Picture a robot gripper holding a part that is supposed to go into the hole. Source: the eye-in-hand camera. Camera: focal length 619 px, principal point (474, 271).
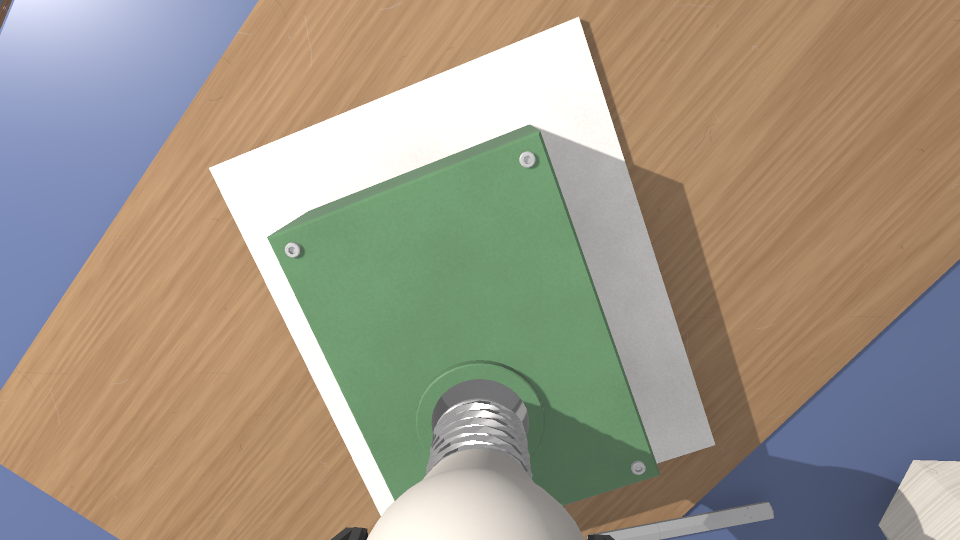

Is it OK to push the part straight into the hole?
Yes. It's lined up and straight, so slide it straight in.
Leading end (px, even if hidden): (479, 439)
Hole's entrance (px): (480, 423)
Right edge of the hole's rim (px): (529, 425)
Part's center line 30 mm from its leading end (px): (477, 510)
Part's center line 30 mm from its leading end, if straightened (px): (477, 510)
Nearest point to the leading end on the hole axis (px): (479, 438)
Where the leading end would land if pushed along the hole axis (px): (479, 424)
